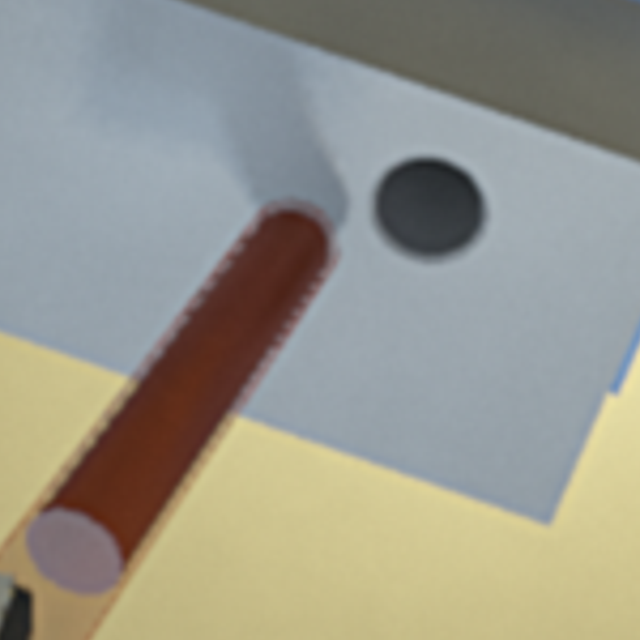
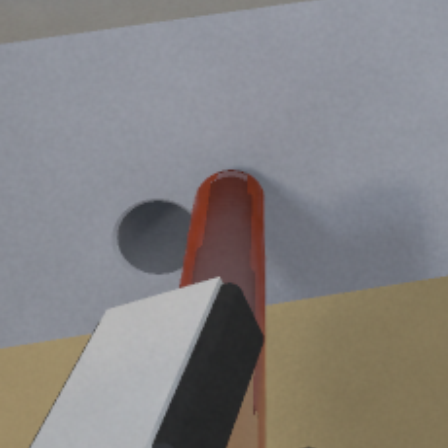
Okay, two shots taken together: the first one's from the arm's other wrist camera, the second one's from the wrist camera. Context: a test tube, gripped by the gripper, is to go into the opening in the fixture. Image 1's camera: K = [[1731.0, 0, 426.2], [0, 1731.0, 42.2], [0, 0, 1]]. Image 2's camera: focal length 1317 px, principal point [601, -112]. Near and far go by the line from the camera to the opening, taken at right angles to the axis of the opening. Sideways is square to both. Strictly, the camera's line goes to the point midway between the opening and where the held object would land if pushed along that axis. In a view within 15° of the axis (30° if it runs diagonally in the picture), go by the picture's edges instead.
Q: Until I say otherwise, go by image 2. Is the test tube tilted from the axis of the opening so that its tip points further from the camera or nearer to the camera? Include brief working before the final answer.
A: Tip at [229, 201]
30 mm back along its center line: [223, 278]
If it were straight, that would be at [193, 309]
The difference has a component of 36.5 px nearer to the camera
At about 7.62 px/mm, that's 36.5 / 7.62 = 4.8 mm
Its tail end leans asin(4.8 / 30) = 9° that way, so its tip points further from the camera
Answer: Further

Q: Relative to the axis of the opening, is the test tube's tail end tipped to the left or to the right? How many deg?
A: Right, 4 degrees

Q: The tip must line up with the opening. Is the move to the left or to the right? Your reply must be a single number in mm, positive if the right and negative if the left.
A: -7.6

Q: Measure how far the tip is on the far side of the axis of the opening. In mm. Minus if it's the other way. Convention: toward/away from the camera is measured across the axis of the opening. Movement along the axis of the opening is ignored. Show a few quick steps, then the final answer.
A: Image 2: tip at [229, 201], opening at [157, 239]
Image 1: tip at [298, 236], opening at [428, 209]
Let g be the gap along the axis, d the offset away from image 2's camera, and s the offset to the right in image 2
s ≈ 7.6 mm
In image 2 it looks -8.1 mm out along the axis: 0.48 g + 0.88 d - 0.03 s = -8.1
In image 1 it looks 6.5 mm out along the axis: 0.47 g - 0.75 d - 0.48 s = 6.5
Solving: g = 3.9 mm, d = -11.1 mm
Answer: -11.1

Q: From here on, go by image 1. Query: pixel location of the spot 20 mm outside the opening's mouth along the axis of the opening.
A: [401, 304]

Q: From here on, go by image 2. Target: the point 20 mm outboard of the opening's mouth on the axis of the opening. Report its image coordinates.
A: [127, 310]

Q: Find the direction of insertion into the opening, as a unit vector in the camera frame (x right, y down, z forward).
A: [-0.13, -0.21, 0.97]

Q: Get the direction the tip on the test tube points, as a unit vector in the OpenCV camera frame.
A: [-0.25, -0.08, 0.97]

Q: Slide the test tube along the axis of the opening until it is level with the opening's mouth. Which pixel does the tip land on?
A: [233, 189]

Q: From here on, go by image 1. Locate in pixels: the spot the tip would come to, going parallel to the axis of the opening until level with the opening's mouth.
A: [306, 219]

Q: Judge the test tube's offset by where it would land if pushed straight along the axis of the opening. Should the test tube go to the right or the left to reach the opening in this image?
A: The right

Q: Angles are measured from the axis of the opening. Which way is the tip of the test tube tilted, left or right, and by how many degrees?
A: Right, 8 degrees
